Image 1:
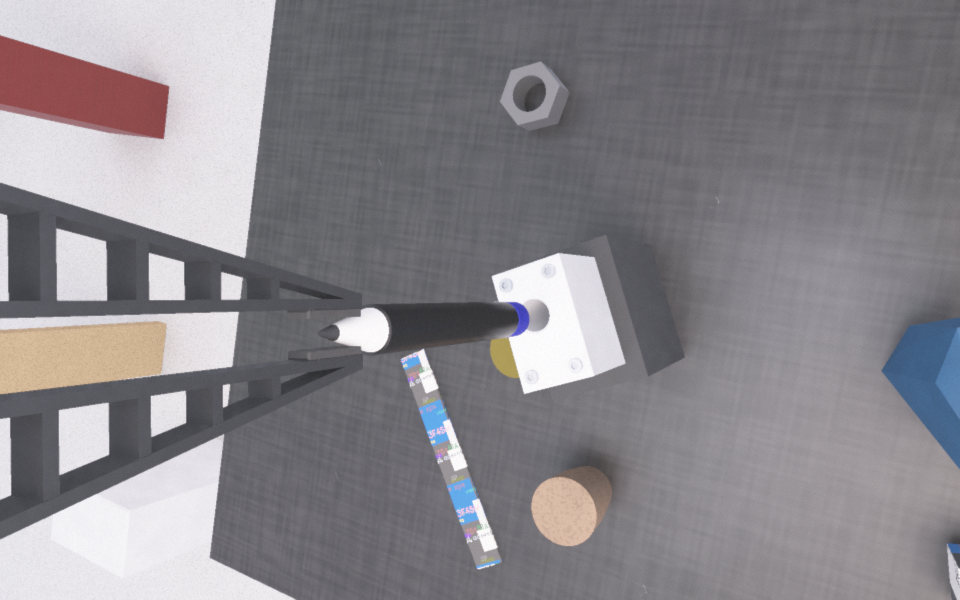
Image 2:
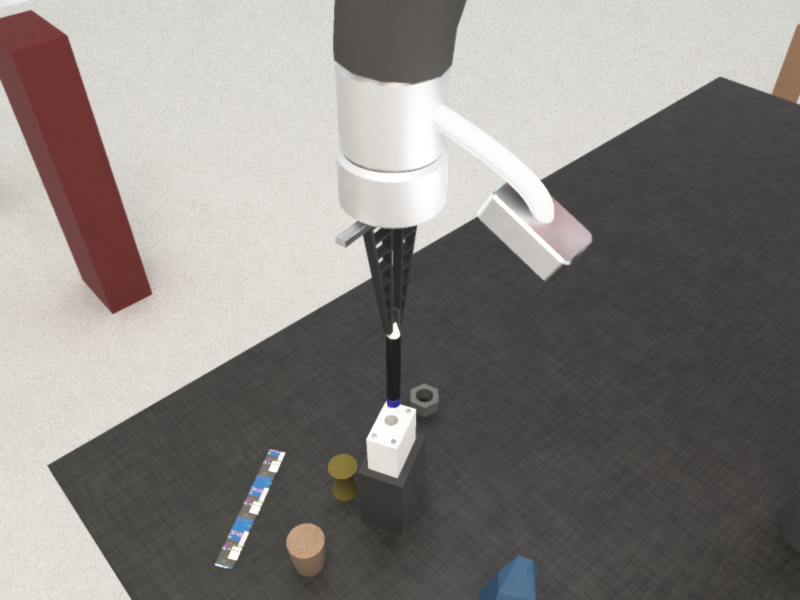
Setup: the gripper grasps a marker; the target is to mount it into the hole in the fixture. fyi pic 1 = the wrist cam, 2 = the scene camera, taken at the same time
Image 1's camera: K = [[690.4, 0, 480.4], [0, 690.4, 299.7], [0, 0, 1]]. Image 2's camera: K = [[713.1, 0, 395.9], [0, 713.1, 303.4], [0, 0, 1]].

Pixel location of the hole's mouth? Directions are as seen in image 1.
(533, 315)

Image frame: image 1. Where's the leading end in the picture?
(514, 318)

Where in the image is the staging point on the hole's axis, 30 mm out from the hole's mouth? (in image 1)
(500, 318)

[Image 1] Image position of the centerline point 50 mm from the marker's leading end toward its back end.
(445, 324)

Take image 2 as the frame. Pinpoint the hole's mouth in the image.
(391, 419)

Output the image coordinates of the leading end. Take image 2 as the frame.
(393, 403)

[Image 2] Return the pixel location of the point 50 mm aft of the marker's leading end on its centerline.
(393, 365)

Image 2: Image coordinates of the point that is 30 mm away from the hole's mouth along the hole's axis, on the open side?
(390, 398)

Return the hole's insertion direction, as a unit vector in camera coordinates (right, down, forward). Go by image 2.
[0.01, 0.73, 0.68]

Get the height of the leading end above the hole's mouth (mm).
26 mm

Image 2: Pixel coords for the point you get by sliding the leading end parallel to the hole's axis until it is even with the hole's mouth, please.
(394, 421)

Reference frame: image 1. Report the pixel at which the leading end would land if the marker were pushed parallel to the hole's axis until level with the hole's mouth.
(541, 315)

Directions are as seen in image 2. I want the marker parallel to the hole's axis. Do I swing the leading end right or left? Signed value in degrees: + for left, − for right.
-1

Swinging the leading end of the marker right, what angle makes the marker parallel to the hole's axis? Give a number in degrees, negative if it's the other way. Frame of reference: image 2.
1

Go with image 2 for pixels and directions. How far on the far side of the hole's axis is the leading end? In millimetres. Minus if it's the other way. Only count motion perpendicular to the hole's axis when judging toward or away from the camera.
-2

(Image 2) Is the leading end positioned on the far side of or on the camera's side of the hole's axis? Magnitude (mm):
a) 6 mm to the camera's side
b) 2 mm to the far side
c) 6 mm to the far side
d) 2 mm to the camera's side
d

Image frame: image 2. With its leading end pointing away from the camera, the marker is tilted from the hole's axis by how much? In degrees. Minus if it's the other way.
0

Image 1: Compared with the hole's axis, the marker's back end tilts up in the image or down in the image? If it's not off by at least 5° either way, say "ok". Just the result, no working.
ok

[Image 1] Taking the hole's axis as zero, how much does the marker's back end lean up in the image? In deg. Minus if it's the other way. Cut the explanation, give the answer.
1

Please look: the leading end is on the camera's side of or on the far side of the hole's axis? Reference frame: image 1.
camera's side
